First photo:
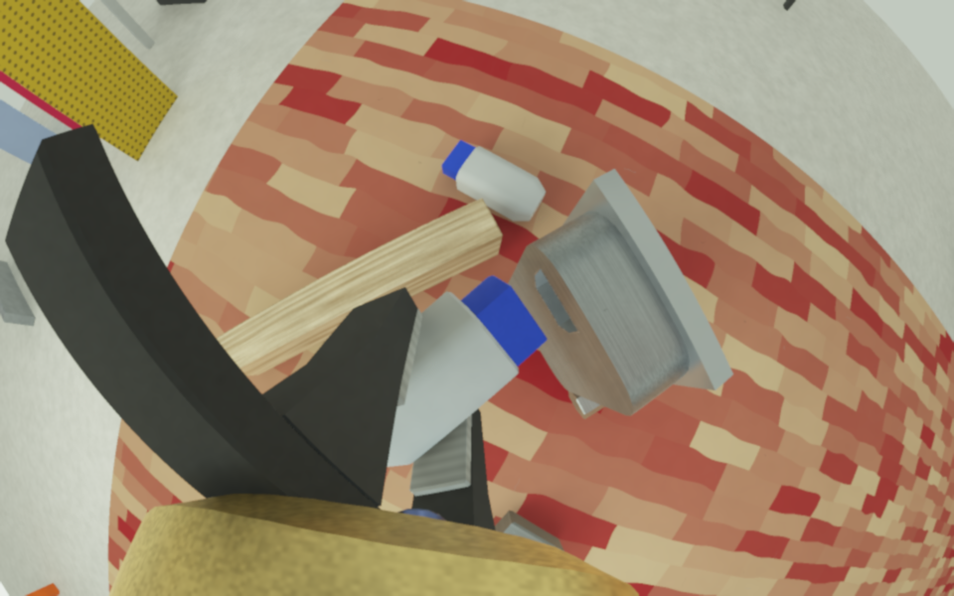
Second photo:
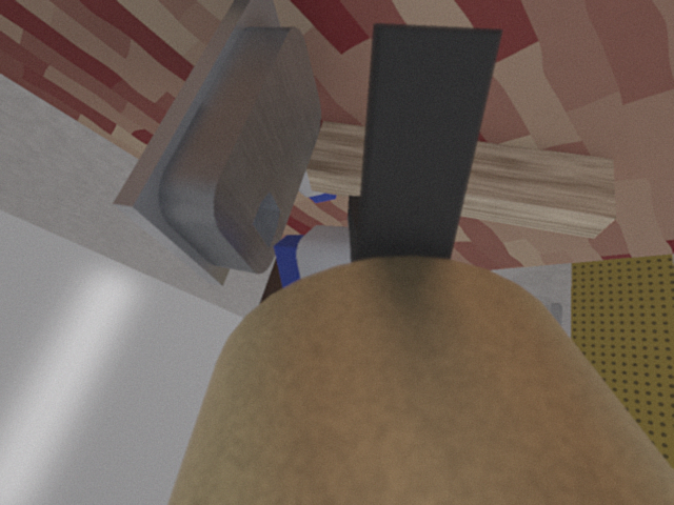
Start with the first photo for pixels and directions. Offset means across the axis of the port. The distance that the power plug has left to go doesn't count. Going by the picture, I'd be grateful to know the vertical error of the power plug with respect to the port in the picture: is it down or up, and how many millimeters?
Up, 4 mm
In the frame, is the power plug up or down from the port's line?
It's up from the line in the frame.
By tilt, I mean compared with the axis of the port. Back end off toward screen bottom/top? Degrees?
Toward screen bottom, 11°
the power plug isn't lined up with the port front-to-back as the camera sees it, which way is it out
forward, toward the camera
